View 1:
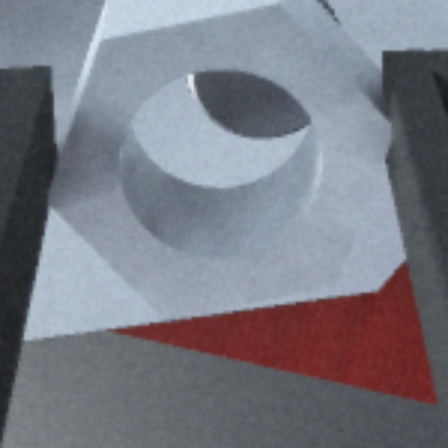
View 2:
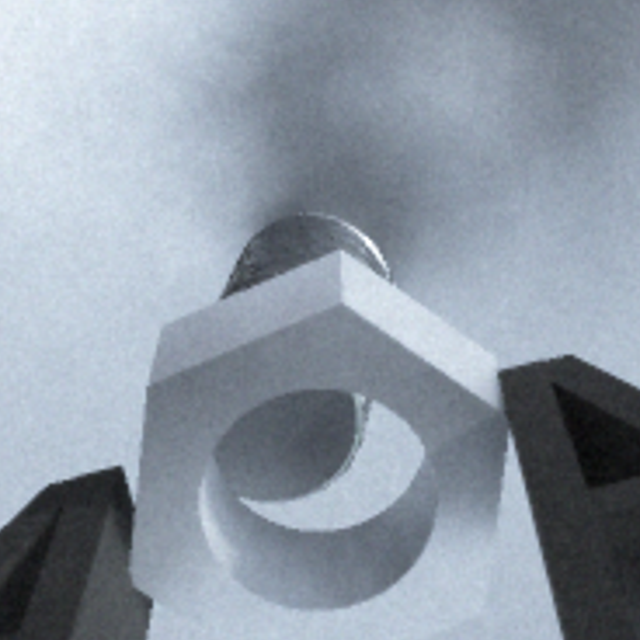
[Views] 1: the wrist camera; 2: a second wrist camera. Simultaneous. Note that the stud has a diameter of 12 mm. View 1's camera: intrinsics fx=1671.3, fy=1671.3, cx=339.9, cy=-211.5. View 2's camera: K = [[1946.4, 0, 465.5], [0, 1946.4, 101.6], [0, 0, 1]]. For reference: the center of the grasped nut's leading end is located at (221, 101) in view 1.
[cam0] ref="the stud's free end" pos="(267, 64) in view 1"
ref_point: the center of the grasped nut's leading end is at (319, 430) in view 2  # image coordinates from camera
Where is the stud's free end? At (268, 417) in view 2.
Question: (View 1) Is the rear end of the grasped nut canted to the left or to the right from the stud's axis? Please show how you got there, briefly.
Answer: Leading end at (221, 101)
10 mm back along its center line: (221, 163)
If it were straight, that would be at (239, 161)
The difference has a component of 17.9 px to the left
At about 16.19 px/mm, that's 17.9 / 16.19 = 1.1 mm
Its rear end leans asin(1.1 / 10) = 6° that way, so its leading end points to the right
So: left
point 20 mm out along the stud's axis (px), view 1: (315, 183)
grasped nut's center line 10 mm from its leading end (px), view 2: (319, 499)
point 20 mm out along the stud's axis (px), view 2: (214, 572)
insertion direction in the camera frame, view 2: [0.04, -0.24, 0.97]
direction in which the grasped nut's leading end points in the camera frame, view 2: [-0.07, -0.21, 0.98]
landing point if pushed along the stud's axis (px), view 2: (328, 398)
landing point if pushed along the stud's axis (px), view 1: (213, 75)

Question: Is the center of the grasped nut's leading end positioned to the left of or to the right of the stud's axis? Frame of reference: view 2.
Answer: right
